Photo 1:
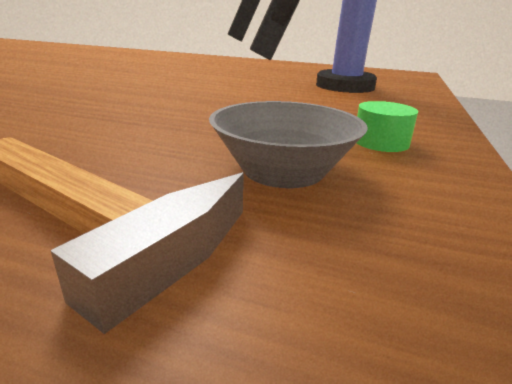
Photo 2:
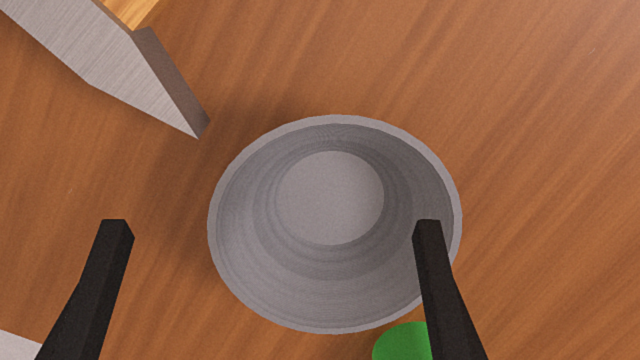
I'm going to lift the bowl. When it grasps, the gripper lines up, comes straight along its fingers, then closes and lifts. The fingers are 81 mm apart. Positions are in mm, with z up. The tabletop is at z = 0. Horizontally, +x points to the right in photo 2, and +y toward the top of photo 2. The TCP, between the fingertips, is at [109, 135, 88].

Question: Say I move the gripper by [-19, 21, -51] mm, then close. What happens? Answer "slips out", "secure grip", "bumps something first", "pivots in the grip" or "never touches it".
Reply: bumps something first
